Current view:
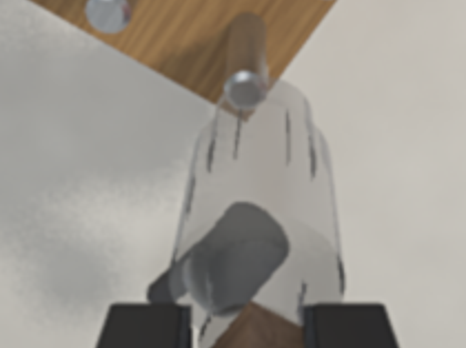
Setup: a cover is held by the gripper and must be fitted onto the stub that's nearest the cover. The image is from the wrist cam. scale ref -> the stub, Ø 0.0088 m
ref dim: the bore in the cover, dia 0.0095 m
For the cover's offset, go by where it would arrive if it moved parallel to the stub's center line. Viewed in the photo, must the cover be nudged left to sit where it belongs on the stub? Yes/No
Yes
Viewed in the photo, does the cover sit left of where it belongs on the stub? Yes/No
No
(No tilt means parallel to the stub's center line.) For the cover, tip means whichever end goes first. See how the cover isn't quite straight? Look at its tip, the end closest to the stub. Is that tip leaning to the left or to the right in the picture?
Right
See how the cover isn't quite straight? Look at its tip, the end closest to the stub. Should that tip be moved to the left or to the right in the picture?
Left
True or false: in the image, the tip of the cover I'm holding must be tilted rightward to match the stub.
False
